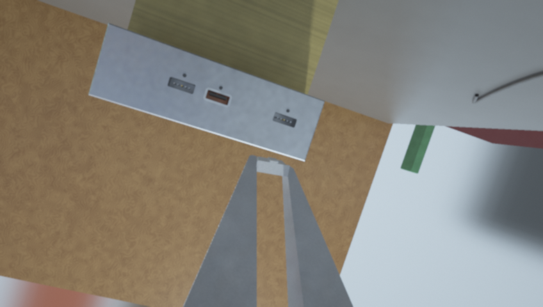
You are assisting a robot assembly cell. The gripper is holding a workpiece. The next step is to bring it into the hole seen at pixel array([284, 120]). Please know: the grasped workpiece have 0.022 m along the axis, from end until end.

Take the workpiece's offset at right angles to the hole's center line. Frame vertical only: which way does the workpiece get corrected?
Toward the top
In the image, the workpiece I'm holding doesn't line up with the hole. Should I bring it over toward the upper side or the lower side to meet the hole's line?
upper
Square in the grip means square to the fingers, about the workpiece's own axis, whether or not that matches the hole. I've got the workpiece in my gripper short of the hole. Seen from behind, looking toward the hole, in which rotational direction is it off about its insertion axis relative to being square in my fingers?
Counter-clockwise
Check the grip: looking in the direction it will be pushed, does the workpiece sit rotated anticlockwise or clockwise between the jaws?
It sits rotated anticlockwise between the jaws.
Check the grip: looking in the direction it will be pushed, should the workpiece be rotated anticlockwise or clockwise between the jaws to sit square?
It should be rotated clockwise between the jaws.
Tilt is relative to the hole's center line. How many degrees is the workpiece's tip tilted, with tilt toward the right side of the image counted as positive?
8.2°
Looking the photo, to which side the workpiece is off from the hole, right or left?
Left
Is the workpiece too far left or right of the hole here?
left
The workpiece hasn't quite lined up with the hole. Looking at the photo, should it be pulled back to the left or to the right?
It should be pulled back to the right.
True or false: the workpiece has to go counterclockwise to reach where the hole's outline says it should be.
False.
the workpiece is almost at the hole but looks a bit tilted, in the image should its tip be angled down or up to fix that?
its tip should be angled up.
